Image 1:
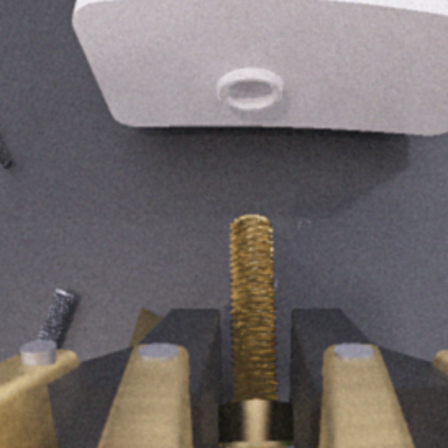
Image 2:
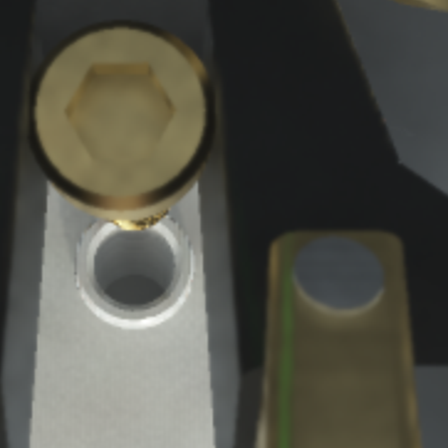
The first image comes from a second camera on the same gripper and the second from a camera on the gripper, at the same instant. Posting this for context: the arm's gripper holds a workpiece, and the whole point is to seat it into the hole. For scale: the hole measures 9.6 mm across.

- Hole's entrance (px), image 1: [250, 95]
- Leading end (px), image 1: [250, 224]
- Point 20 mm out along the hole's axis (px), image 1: [250, 182]
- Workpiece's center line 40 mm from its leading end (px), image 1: [256, 445]
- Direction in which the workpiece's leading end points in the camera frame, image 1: [-0.03, -0.93, 0.37]
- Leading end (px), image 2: [133, 188]
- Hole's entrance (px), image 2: [134, 262]
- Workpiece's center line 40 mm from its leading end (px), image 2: [120, 111]
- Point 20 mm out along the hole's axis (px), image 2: [134, 208]
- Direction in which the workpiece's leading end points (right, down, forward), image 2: [0.03, 0.33, 0.94]
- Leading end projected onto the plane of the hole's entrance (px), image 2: [134, 270]
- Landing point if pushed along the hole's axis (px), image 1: [250, 93]
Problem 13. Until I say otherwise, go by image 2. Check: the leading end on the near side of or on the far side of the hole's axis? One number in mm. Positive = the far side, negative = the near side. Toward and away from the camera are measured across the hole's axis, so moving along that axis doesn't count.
-0.9
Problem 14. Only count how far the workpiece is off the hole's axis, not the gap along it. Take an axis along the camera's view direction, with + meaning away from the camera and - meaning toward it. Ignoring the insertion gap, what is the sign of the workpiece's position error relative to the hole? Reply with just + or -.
-
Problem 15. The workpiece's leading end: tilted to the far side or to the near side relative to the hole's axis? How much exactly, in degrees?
Far side, 12°
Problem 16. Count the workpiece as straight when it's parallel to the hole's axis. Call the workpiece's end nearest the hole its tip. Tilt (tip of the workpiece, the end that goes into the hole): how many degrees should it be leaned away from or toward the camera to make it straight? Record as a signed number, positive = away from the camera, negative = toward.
-12°
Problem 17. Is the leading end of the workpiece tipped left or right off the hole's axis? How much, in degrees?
Right, 1°
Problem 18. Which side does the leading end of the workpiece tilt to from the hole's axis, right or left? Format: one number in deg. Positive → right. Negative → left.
1
